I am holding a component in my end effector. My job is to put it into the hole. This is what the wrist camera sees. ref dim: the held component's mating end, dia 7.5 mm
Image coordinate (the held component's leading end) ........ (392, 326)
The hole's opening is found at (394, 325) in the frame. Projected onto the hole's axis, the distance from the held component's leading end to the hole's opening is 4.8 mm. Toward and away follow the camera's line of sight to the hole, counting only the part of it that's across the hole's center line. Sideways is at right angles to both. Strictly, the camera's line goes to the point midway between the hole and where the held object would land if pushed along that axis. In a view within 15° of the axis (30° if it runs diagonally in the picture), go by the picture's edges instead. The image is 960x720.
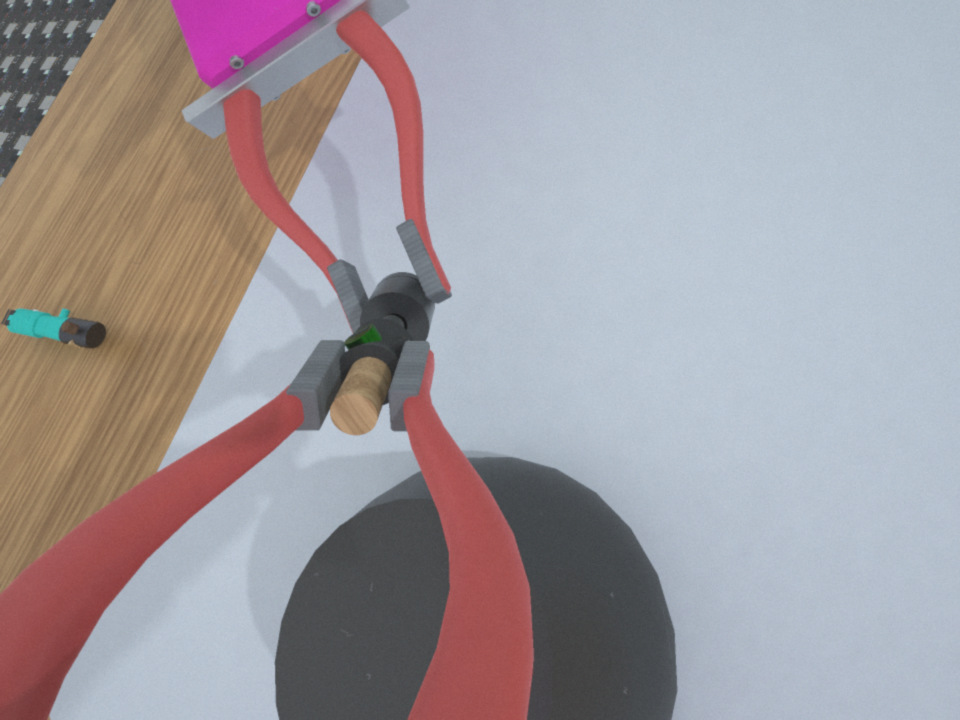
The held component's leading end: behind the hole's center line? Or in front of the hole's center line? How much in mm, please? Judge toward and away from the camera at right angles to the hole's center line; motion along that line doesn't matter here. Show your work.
Tip at (392, 326), hole at (394, 325)
Gap along the axis ≈ 4.8 mm
Pushed straight in, it lands at (394, 320)
Its miss has a component of 4.2 px toward the viewer
Scale that way ≈ 2.99 px/mm
Offset = 4.2 / 2.99 = 1.4 mm
Answer: in front, 1.4 mm

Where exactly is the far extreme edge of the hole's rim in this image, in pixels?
(390, 336)

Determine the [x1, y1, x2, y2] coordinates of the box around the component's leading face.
[379, 314, 404, 337]

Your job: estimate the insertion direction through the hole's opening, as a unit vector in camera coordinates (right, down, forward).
[0.00, -0.41, 0.91]

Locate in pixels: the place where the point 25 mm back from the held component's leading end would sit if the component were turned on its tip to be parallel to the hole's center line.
(377, 360)

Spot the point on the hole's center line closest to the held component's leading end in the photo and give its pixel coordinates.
(392, 331)
